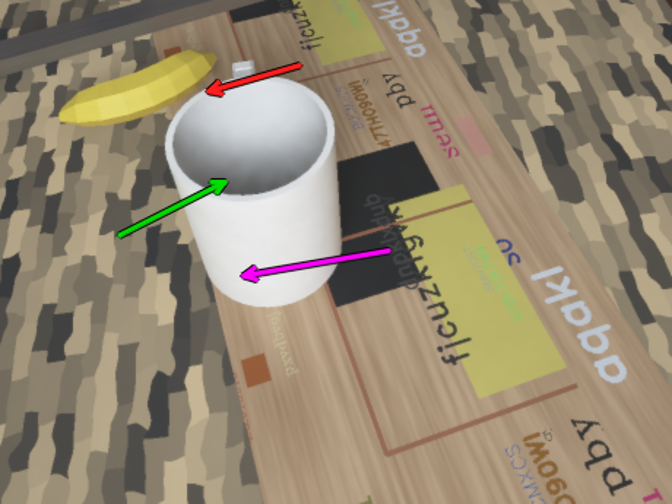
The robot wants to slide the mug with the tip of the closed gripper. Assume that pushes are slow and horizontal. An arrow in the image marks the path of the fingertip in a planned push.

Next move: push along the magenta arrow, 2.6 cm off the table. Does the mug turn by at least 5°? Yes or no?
Yes
